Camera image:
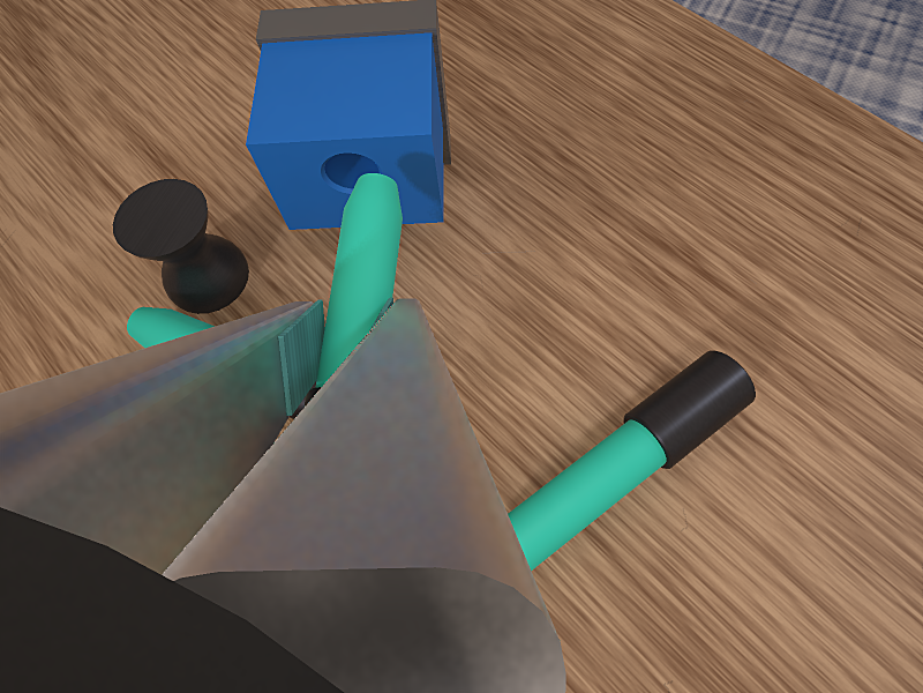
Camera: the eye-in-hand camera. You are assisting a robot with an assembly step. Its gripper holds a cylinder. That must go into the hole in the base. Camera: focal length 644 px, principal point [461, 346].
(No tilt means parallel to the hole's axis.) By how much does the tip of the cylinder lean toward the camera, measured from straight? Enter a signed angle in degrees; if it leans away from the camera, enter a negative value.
9°
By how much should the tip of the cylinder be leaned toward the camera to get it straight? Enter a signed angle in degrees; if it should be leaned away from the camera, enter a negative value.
-9°
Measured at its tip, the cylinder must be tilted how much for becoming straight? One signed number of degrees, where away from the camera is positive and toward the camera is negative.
+9°
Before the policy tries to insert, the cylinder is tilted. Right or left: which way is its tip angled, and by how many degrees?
Right, 4 degrees
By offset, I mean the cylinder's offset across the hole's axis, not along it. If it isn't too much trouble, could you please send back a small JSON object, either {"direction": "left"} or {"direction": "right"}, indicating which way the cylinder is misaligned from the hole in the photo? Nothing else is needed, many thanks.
{"direction": "right"}
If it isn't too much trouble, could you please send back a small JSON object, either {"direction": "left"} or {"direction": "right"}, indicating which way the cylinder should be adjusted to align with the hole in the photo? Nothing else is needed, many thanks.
{"direction": "left"}
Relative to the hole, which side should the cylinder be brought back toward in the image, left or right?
Left
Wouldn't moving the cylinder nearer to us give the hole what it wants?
No
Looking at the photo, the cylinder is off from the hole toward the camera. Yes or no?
Yes
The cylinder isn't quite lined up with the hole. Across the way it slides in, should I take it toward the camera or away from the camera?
away
